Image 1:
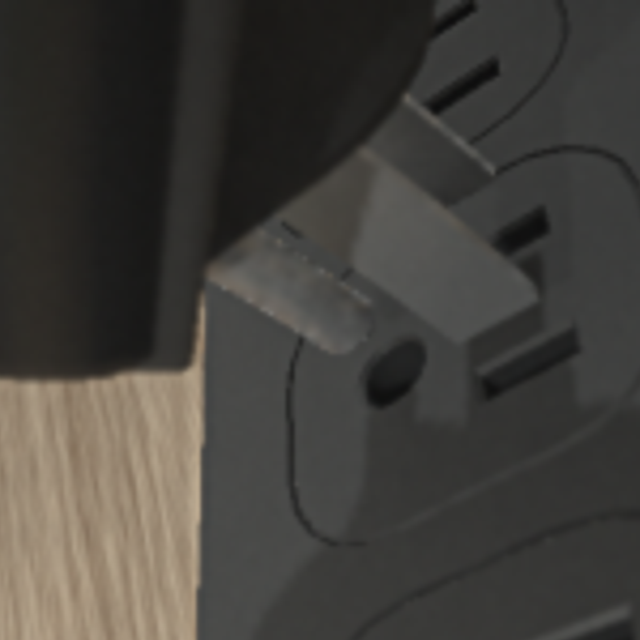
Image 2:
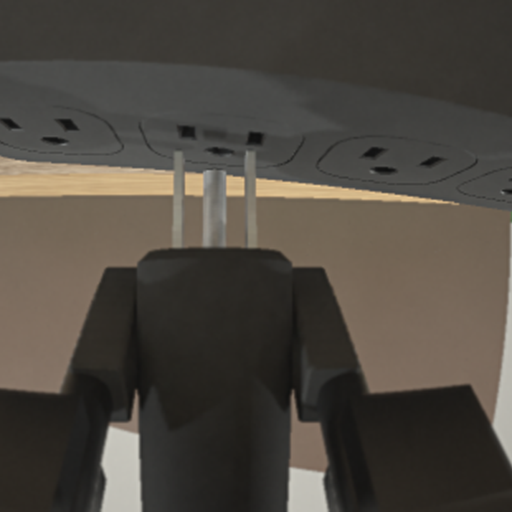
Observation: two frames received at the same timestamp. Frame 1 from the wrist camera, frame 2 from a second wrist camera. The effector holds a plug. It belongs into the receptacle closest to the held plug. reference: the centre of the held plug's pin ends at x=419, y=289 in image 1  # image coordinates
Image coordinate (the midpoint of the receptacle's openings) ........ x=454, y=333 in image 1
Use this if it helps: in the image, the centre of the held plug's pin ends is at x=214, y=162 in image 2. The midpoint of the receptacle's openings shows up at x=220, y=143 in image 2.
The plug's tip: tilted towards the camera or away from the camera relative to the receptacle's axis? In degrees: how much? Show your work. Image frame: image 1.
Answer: Tip at x=419, y=289
10 mm back along its center line: x=309, y=211
If it were straight, that would be at x=304, y=206
The difference has a component of 6.5 px towards the camera
At about 6.87 px/mm, that's 6.5 / 6.87 = 0.9 mm
Its rear end leans asin(0.9 / 10) = 5° that way, so its tip points away from the camera
So: 5 degrees away
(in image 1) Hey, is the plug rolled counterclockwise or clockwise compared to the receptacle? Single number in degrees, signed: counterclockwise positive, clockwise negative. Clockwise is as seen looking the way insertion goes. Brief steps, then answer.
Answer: Across its tip, its midline runs from x=329, y=345 to x=517, y=232
Matched to the receptacle, that would run from x=329, y=344 to x=518, y=233
So it's rolled about 1° counterclockwise
So: 1
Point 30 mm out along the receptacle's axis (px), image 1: x=74, y=86
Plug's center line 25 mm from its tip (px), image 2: x=214, y=292
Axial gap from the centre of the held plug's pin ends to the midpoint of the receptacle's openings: 4.0 mm
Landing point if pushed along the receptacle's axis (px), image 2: x=216, y=142
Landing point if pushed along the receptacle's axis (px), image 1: x=460, y=321
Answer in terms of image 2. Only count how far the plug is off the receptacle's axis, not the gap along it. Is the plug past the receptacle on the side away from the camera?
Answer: No
